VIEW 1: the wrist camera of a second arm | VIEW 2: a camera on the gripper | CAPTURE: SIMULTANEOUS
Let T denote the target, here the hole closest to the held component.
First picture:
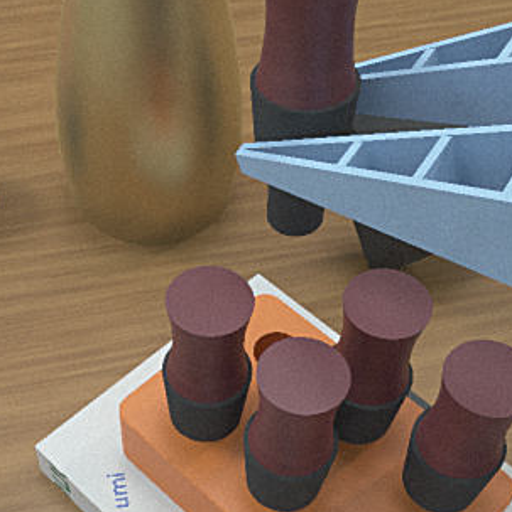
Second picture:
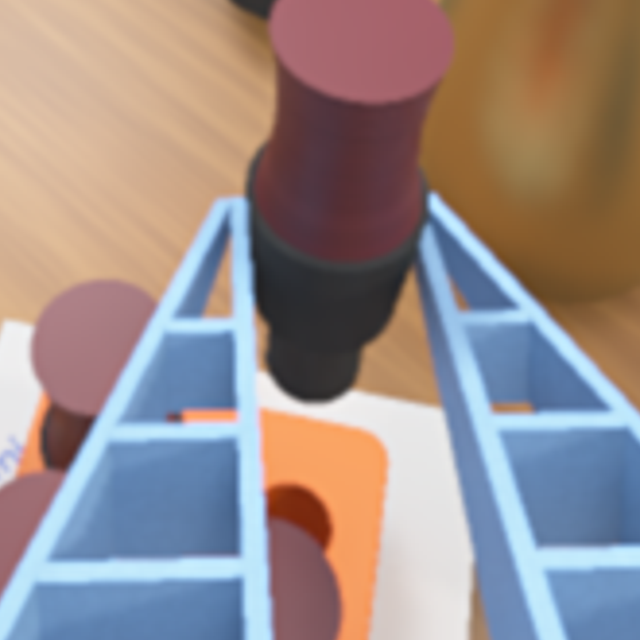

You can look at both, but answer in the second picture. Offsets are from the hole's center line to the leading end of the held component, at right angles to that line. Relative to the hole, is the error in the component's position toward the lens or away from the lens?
Away from the lens
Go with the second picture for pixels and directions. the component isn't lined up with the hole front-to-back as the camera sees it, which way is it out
back, away from the camera
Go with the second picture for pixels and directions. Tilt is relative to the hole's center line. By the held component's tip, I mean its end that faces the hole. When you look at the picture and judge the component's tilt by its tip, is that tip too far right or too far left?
The tip is too far left.
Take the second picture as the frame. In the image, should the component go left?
Yes
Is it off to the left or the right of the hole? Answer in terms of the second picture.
right
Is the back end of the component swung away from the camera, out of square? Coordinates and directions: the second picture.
Yes
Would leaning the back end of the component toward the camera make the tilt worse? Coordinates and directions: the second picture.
No
